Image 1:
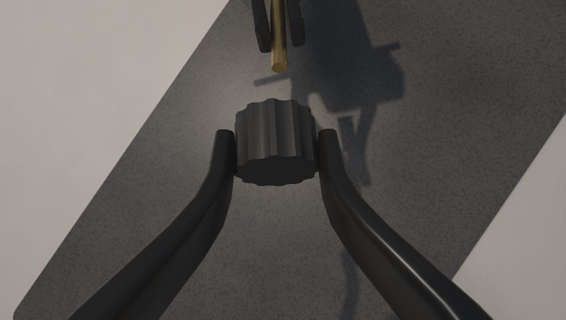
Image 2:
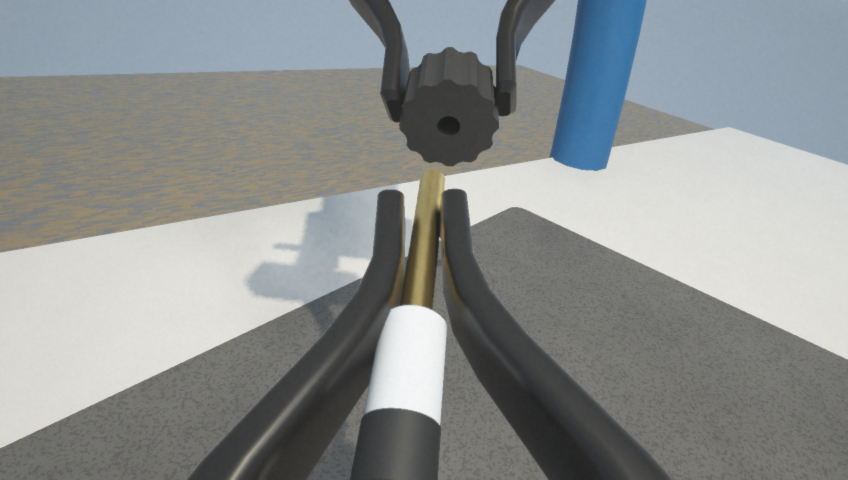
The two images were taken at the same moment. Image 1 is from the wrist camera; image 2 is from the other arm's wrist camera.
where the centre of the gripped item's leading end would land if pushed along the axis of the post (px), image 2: [443, 179]
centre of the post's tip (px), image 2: [432, 179]
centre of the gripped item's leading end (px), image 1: [274, 121]
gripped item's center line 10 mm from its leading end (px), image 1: [276, 149]
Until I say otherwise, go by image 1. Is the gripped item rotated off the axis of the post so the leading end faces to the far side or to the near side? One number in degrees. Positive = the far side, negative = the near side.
0
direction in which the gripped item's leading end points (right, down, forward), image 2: [-0.07, 0.72, -0.69]
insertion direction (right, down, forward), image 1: [-0.04, -0.92, 0.40]
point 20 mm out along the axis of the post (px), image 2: [439, 130]
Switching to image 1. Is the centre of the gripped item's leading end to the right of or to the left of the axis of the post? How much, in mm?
2 mm left
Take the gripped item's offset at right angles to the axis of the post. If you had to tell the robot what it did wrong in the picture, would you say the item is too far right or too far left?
I'd say it's too far left.
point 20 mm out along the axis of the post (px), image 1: [281, 116]
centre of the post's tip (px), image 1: [279, 67]
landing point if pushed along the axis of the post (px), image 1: [273, 68]
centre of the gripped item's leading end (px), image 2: [448, 126]
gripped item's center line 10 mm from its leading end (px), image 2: [449, 106]
